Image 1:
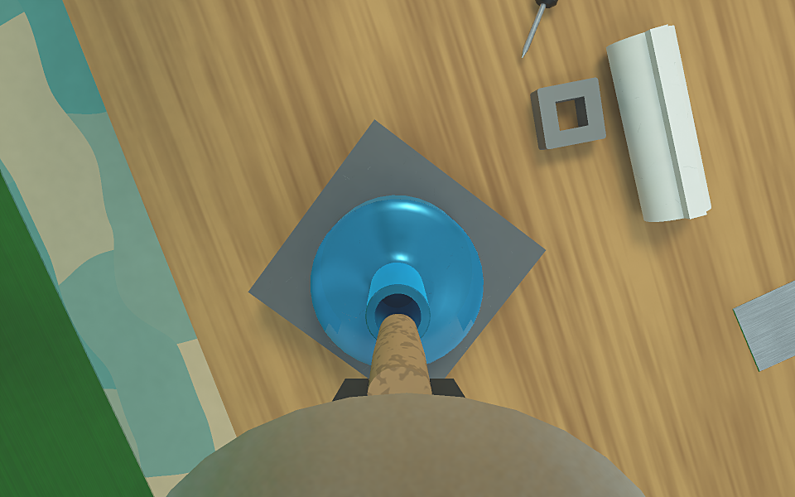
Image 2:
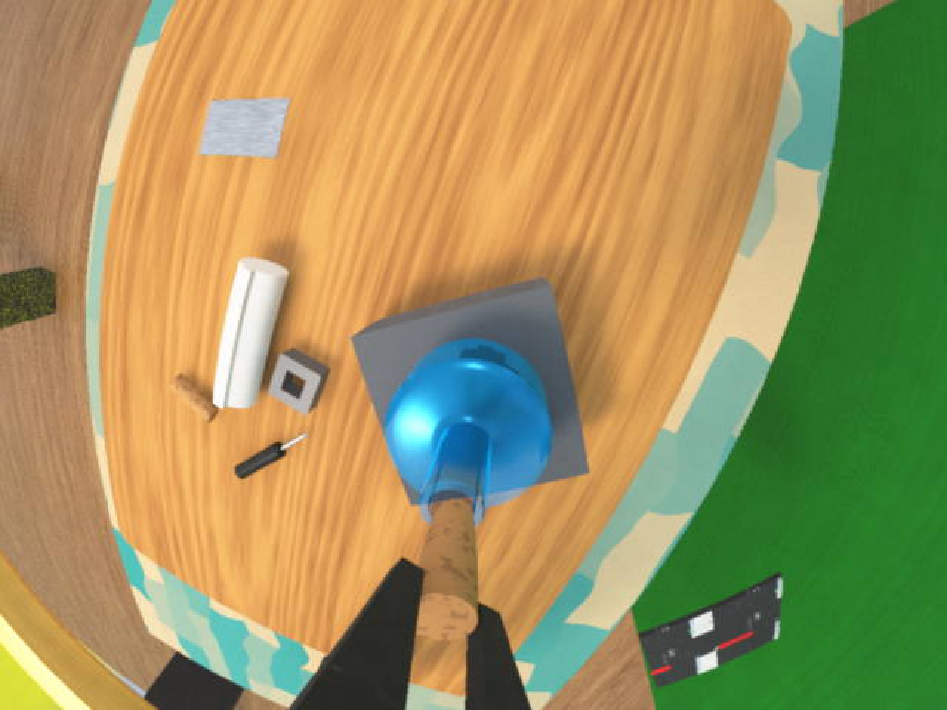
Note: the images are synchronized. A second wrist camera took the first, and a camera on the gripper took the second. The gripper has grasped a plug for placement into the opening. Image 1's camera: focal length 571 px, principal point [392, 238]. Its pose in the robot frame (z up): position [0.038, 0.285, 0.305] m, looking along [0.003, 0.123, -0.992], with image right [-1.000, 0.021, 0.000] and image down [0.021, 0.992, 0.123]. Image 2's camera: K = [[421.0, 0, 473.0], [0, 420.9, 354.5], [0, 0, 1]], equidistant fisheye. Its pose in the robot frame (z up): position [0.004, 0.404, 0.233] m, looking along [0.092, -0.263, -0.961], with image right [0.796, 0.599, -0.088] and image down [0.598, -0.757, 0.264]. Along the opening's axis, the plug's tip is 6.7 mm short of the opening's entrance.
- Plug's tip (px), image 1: [398, 331]
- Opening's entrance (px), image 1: [397, 316]
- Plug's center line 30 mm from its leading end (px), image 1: [399, 375]
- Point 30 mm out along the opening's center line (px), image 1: [398, 345]
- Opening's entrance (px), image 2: [451, 509]
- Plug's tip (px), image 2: [454, 516]
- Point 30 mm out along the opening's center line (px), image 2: [435, 577]
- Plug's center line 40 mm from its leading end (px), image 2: [441, 614]
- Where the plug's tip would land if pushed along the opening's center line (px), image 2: [456, 503]
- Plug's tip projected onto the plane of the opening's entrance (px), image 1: [398, 325]

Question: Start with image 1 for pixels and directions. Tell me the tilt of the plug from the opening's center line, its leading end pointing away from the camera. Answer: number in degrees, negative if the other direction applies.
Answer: -5.4

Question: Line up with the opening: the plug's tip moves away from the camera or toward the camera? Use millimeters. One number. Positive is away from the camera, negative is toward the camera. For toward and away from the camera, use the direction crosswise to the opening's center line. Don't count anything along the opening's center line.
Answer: -3.0

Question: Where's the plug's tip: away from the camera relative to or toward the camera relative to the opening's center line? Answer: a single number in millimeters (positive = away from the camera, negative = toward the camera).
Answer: +3.0

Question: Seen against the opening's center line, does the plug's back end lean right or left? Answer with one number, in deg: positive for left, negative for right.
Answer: +0.2
